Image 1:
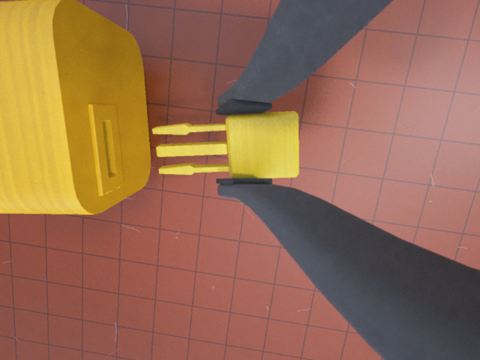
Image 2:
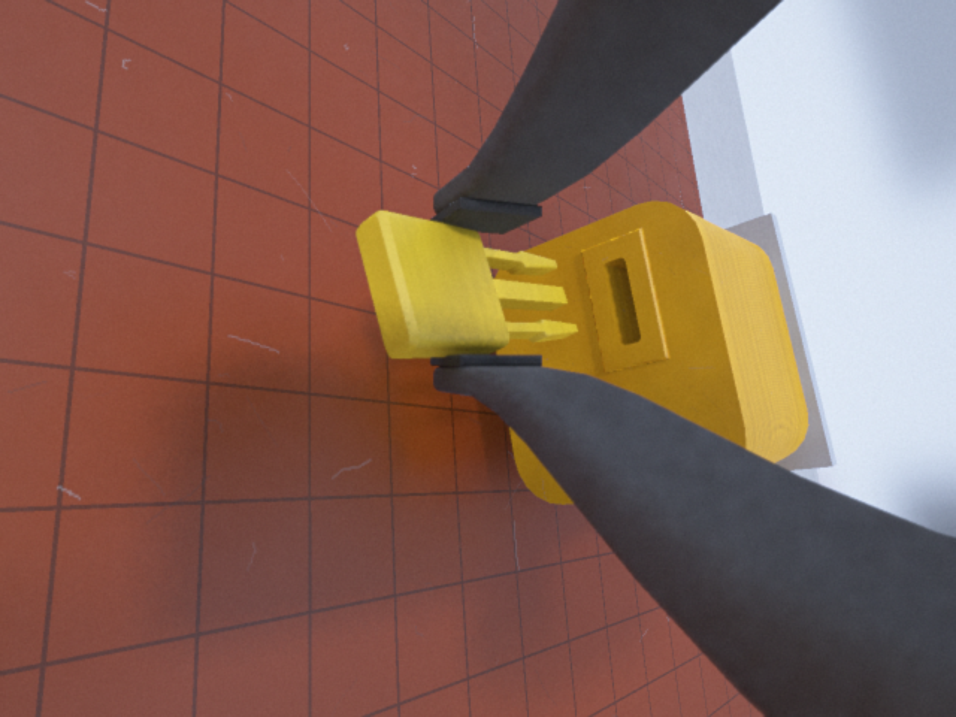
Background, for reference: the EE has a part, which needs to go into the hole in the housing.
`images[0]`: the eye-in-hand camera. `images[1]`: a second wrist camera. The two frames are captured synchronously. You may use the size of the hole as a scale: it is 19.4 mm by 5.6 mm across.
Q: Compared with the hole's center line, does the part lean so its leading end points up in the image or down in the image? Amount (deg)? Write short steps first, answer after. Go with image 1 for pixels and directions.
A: Leading end at [158, 150]
30 mm back along its center line: [240, 146]
If it were straight, that would be at [240, 149]
The difference has a component of 3.0 px up in the image
At about 2.86 px/mm, that's 3.0 / 2.86 = 1.0 mm
Its tail end leans asin(1.0 / 30) = 2° that way, so its leading end points down in the image
Answer: down, 2 degrees
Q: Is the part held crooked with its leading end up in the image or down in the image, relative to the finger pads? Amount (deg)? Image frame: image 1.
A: down, 2 degrees
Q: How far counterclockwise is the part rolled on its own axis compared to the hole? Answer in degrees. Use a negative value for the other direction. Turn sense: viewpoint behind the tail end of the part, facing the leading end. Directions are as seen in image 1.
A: 7
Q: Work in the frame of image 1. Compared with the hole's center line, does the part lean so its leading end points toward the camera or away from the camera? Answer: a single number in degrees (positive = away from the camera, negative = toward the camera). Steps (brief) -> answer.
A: If it were straight, the part would be seen about 70° from end-on
It's seen about 68° from end-on
Its tail end leans 70 - 68 = 2° toward the camera, so its leading end points away from the camera
Answer: 2
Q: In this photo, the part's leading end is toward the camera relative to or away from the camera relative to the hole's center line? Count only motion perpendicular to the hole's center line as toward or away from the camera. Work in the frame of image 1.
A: away
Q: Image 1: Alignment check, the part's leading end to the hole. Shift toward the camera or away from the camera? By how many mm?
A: toward, 7.5 mm
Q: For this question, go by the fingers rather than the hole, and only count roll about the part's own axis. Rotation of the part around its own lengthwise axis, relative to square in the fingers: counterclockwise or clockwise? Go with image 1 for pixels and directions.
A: counterclockwise
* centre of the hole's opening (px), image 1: [109, 148]
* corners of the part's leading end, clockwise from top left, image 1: [152, 128], [156, 126], [163, 170], [159, 173]
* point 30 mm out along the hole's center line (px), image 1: [196, 148]
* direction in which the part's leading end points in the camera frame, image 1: [-0.99, 0.03, 0.12]
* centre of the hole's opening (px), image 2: [621, 301]
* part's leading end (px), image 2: [558, 299]
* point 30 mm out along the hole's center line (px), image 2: [545, 289]
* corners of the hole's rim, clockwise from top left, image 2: [602, 264], [624, 256], [641, 341], [618, 346]
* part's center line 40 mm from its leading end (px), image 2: [427, 287]
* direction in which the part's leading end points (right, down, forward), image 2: [0.63, -0.03, 0.78]
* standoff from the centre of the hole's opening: 14.2 mm
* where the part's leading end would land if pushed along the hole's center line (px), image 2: [591, 304]
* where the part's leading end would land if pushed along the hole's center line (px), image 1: [120, 150]
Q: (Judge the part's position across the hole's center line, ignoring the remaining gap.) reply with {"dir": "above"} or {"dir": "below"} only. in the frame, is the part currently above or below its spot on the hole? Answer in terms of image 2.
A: {"dir": "below"}
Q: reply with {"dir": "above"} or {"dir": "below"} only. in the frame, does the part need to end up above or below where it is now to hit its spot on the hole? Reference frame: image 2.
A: {"dir": "above"}
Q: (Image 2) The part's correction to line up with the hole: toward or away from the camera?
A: Toward
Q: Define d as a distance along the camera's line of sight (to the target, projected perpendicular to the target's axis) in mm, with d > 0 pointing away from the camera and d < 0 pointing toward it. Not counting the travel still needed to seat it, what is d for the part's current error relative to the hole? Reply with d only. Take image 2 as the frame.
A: 7.4
